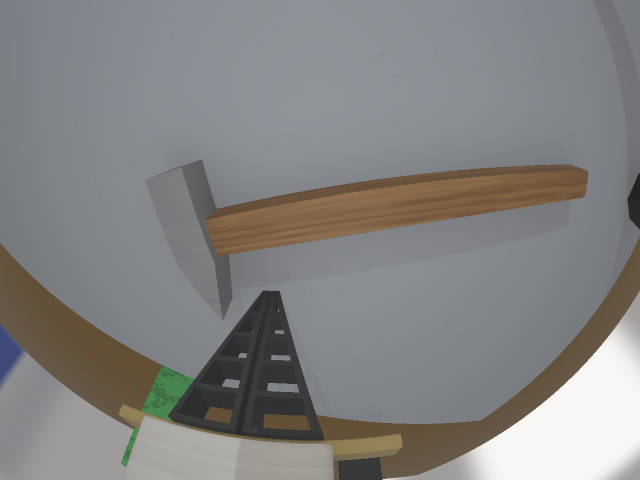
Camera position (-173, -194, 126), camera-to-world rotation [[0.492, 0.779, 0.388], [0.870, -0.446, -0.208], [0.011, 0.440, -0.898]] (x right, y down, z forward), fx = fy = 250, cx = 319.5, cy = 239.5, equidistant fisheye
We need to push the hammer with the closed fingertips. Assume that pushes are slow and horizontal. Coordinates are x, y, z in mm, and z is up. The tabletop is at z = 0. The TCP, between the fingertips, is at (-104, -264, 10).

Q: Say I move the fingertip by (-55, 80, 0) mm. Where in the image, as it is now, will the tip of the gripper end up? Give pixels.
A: (351, 142)

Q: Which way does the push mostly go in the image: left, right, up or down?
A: up

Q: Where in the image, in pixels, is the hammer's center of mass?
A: (230, 226)

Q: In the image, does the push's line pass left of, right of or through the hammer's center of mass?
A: Right of it

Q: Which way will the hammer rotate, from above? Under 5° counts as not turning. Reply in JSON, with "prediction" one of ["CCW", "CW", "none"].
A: {"prediction": "CCW"}
